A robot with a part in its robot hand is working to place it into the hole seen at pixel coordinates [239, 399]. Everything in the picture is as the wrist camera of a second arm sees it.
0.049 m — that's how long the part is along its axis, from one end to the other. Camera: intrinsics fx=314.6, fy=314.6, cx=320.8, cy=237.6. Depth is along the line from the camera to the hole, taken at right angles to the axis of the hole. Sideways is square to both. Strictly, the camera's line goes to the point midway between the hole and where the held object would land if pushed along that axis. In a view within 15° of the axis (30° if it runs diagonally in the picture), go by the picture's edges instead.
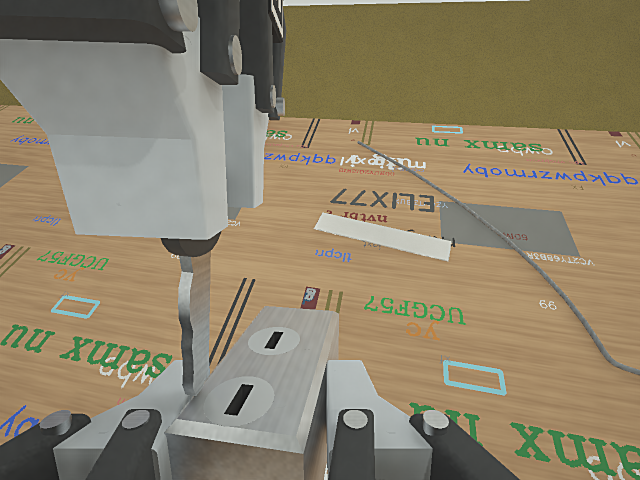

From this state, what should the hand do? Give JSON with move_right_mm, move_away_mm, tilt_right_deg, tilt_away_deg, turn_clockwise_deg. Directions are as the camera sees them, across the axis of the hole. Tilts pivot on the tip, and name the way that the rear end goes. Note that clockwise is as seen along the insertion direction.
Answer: {"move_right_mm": 8.9, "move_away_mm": -5.2, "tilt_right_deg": -6, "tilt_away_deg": -2, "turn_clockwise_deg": 2}

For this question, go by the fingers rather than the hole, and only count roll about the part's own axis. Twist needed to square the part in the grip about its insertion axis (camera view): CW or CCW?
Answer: CCW

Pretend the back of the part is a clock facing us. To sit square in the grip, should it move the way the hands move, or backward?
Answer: It should move backward, 7°.
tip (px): [193, 391]
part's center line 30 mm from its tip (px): [195, 255]
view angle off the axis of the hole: 51°
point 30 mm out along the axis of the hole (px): [229, 262]
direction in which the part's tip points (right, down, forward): [-0.08, 0.98, 0.17]
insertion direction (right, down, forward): [0.00, 0.97, 0.23]

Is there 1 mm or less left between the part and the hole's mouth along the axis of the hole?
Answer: yes
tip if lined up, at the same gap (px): [239, 396]
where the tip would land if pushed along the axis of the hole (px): [194, 393]
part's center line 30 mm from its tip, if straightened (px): [178, 257]
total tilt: 6°
